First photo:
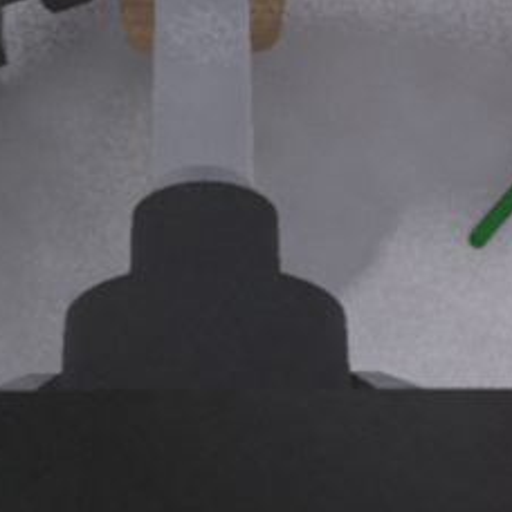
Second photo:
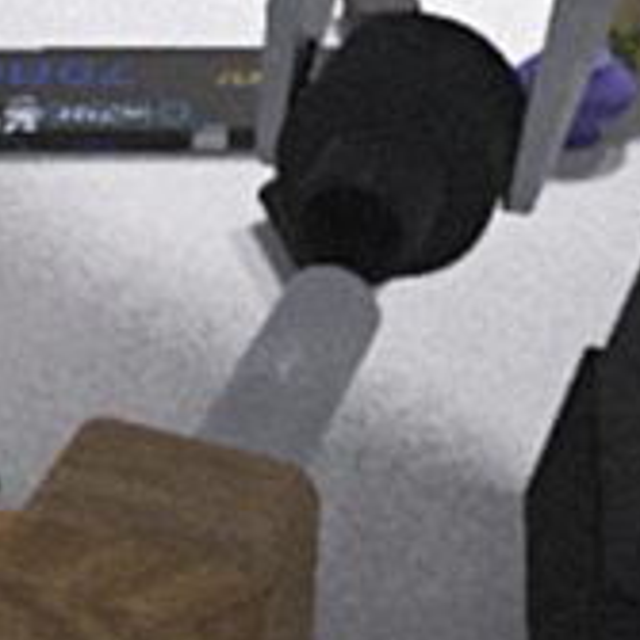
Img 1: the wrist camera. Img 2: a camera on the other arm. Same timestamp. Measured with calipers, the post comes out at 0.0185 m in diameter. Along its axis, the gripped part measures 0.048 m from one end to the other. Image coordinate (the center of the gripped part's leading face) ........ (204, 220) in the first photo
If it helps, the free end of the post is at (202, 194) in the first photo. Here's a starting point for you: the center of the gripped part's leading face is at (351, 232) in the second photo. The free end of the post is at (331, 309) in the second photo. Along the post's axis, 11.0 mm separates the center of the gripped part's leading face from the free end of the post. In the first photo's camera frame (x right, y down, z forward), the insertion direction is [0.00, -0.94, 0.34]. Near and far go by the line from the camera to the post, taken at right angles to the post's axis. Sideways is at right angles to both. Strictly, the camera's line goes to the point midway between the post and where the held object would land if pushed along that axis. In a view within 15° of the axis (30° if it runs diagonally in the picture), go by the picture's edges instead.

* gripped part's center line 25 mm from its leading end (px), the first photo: (205, 361)
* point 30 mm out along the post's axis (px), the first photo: (203, 348)
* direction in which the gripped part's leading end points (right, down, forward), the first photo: [0.00, -0.94, 0.34]
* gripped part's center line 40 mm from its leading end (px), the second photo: (411, 131)
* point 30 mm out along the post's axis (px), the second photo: (380, 225)
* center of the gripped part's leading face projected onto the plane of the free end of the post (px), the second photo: (332, 264)
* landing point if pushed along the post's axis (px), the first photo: (204, 163)
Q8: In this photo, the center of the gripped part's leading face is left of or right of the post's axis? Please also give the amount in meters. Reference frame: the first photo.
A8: right, 0.0004 m
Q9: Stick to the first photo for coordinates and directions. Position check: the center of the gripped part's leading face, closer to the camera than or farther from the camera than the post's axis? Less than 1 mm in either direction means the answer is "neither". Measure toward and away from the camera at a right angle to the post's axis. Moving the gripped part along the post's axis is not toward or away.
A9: closer
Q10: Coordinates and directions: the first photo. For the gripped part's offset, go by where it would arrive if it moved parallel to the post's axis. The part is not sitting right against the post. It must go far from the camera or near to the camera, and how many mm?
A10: Far from the camera, by 9.7 mm.
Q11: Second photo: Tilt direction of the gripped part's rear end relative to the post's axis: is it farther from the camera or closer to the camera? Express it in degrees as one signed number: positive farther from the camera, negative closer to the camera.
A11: 0.0
